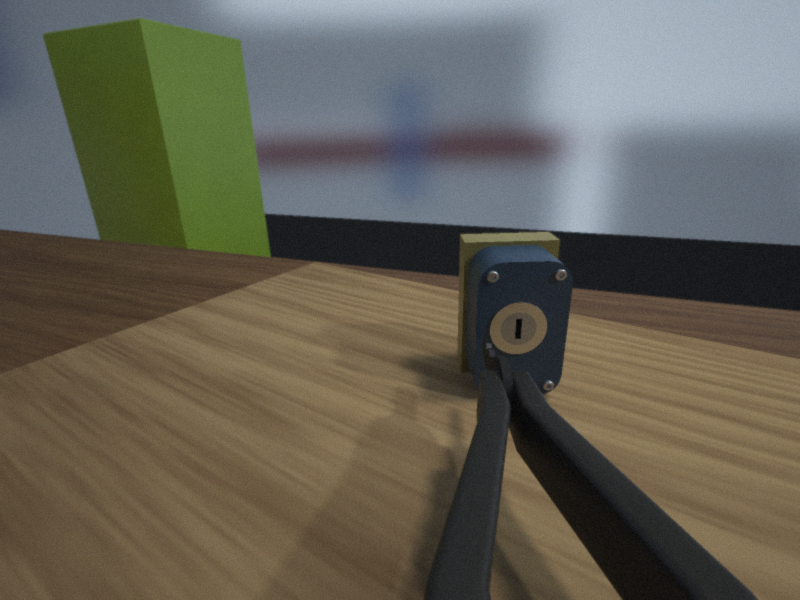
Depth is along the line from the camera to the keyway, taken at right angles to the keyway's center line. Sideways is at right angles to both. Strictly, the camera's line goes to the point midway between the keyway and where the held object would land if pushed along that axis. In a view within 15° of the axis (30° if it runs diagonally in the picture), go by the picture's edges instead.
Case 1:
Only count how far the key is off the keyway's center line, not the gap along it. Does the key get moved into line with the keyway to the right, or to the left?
right
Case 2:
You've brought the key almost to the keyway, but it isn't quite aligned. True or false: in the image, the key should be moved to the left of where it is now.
False
